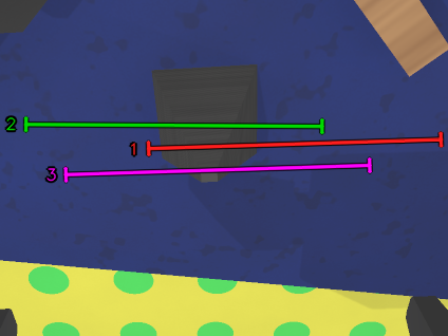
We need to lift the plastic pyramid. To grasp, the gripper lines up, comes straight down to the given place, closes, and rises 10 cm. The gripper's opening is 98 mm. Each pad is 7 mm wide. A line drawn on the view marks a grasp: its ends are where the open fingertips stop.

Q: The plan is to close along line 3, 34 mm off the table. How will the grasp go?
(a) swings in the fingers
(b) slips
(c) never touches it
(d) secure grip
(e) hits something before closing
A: d
